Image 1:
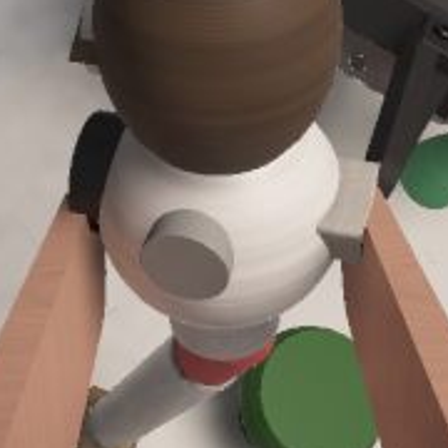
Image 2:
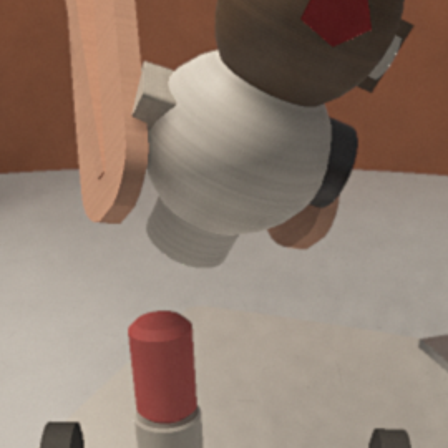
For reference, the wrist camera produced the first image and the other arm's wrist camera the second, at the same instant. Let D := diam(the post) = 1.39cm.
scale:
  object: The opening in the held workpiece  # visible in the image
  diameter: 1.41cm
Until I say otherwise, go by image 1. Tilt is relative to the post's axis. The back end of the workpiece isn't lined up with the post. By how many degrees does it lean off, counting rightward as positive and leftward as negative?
-16°
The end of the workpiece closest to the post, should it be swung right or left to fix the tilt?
It should be swung left.
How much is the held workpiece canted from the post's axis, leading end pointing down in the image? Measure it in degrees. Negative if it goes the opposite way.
25
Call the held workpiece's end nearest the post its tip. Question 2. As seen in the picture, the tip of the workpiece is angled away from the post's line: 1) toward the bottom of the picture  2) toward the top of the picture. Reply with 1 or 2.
1
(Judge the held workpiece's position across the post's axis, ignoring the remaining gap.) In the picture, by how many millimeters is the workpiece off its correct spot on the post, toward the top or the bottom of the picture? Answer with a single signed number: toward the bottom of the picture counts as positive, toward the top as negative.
+3 mm
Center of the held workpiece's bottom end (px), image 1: (224, 316)
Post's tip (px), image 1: (242, 327)
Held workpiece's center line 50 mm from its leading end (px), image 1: (218, 67)
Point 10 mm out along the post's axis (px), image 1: (260, 313)
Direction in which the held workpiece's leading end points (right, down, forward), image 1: [0.02, 0.70, 0.71]
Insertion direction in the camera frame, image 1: [-0.29, 0.33, 0.90]
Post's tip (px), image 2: (159, 320)
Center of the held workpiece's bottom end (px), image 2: (186, 240)
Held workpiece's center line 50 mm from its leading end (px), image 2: (295, 33)
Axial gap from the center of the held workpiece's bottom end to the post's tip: 16 mm
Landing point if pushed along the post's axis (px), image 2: (190, 307)
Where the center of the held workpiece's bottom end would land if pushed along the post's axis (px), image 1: (198, 337)
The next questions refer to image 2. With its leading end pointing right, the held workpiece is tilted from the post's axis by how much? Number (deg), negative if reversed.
-24
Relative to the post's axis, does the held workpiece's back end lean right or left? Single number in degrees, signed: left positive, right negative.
-24
